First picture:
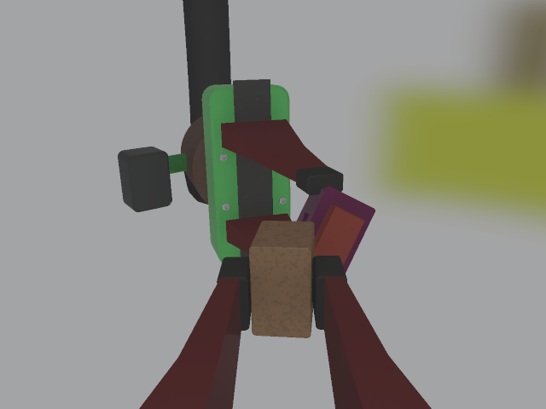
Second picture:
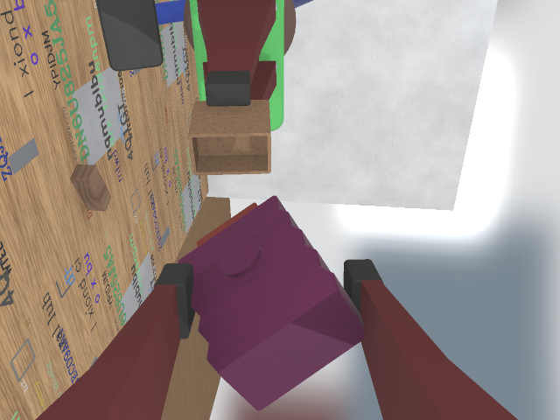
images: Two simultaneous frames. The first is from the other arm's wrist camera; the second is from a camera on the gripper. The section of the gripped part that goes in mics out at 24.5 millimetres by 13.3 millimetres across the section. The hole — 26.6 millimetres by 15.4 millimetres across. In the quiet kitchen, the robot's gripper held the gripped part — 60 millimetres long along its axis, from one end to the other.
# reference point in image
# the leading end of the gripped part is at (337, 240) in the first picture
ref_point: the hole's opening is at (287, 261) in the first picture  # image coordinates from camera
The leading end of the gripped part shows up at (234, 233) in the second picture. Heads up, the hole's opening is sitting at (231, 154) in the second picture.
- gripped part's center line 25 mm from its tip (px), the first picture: (325, 237)
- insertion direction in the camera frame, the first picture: [-0.12, 0.28, -0.95]
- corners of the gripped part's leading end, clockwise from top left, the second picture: (197, 240), (253, 202), (270, 226), (216, 263)
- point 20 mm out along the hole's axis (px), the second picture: (229, 189)
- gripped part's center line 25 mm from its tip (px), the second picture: (256, 274)
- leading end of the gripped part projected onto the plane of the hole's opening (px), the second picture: (236, 190)
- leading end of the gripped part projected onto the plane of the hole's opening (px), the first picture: (337, 266)
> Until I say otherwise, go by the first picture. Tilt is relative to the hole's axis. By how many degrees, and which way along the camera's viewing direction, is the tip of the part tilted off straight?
18° toward the camera
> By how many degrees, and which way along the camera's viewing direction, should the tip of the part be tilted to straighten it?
18° away from the camera
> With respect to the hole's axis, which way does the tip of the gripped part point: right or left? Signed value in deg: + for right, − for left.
9
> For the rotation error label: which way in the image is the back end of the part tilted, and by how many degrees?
Left, 9°
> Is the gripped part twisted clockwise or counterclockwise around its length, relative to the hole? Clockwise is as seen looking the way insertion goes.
counterclockwise
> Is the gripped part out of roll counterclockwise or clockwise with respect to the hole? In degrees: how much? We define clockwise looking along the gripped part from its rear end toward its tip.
27° counterclockwise
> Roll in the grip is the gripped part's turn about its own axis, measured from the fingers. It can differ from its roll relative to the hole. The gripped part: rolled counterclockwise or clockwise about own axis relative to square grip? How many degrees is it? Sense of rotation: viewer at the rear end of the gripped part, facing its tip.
29° counterclockwise
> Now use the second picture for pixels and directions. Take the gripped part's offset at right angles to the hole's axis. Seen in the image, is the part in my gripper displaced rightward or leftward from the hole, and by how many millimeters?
Rightward, 2.7 mm
